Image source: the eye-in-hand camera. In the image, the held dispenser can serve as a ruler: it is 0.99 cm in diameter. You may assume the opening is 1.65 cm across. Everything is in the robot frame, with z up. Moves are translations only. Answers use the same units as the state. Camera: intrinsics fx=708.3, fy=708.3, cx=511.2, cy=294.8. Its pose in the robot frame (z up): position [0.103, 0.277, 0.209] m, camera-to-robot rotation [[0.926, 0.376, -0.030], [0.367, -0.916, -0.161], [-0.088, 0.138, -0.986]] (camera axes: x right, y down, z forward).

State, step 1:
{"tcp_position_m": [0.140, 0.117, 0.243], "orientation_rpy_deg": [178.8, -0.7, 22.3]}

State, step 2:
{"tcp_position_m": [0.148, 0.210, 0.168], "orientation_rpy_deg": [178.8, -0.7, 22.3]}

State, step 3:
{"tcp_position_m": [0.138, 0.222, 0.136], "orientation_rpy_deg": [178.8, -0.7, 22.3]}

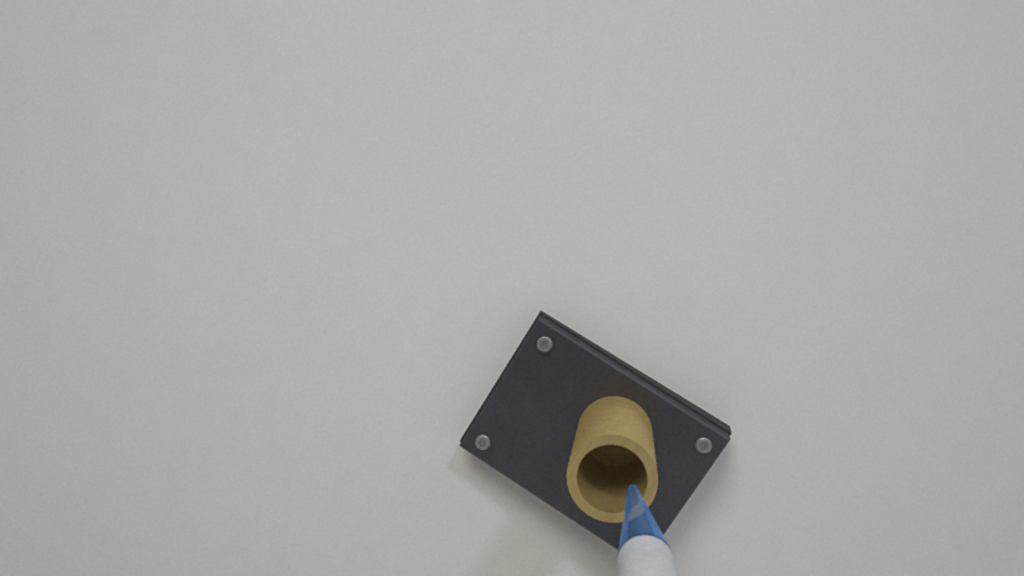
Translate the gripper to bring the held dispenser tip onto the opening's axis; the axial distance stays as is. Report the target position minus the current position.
[-0.004, -0.002, 0.000]
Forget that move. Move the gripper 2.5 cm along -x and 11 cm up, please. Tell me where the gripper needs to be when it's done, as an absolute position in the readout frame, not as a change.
[0.113, 0.222, 0.246]
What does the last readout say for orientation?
[178.8, -0.7, 22.3]
